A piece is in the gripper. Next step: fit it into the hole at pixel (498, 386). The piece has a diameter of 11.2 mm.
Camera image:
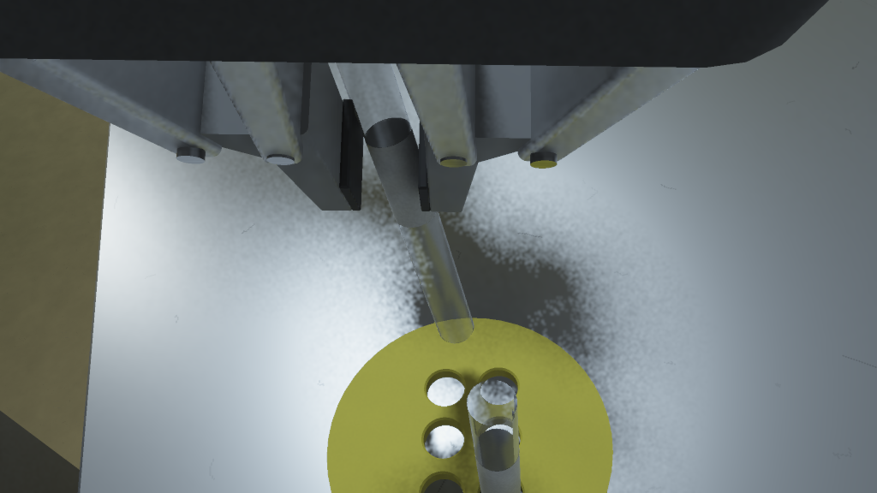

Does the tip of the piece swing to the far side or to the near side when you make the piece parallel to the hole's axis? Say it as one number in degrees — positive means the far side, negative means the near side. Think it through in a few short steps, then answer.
Tip at (457, 330)
50 mm back along its center line: (417, 216)
If it were straight, that would be at (440, 223)
The difference has a component of 11.1 px to the far side
At about 2.84 px/mm, that's 11.1 / 2.84 = 3.9 mm
Its back end leans asin(3.9 / 50) = 4° that way, so its tip points to the near side
So: 4
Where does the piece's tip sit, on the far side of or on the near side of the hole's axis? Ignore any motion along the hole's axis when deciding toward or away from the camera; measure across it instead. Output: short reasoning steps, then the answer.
Tip at (457, 330), hole at (498, 386)
Gap along the axis ≈ 16.7 mm
Pushed straight in, it lands at (461, 357)
Its miss has a component of 32.7 px to the far side
Scale that way ≈ 2.71 px/mm
Offset = 32.7 / 2.71 = 12.1 mm
So: far side
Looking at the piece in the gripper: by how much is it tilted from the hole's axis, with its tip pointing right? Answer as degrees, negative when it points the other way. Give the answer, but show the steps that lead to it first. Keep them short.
Tip at (457, 330)
50 mm back along its center line: (417, 216)
If it were straight, that would be at (440, 223)
The difference has a component of 22.4 px left
At about 3.87 px/mm, that's 22.4 / 3.87 = 5.8 mm
Its back end leans asin(5.8 / 50) = 7° that way, so its tip points right
So: 7
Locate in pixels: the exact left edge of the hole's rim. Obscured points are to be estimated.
(479, 388)
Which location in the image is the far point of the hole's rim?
(496, 369)
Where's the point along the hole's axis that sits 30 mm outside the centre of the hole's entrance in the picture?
(494, 335)
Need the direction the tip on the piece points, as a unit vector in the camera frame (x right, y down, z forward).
[0.22, 0.68, 0.70]
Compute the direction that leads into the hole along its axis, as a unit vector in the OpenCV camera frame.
[0.10, 0.64, 0.76]
